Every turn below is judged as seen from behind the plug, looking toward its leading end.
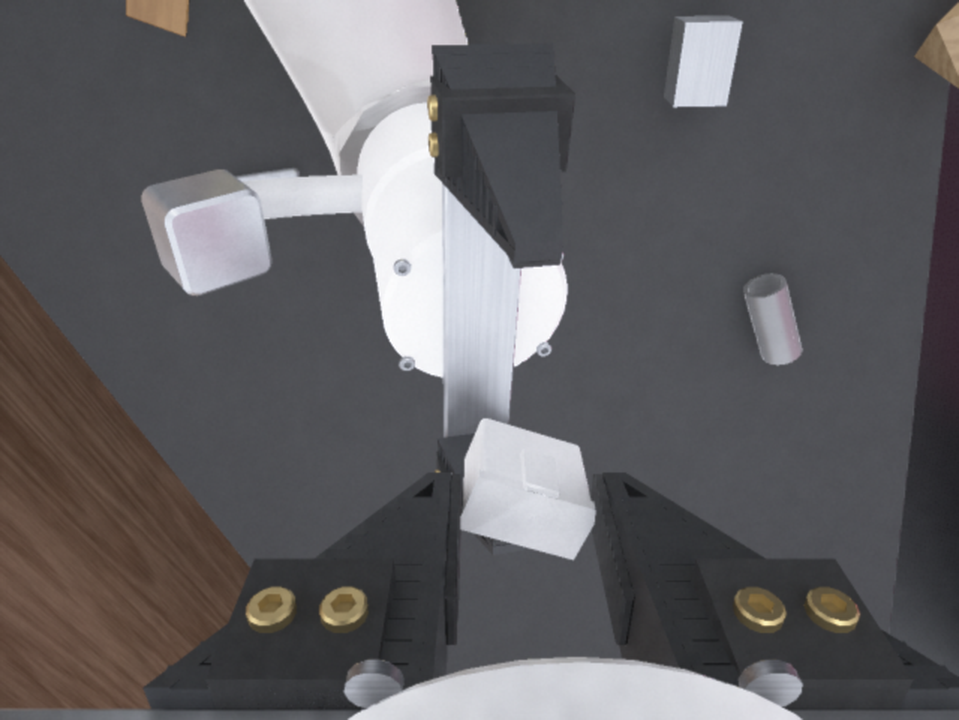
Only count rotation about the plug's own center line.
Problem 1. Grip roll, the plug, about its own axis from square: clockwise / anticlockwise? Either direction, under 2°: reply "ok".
clockwise
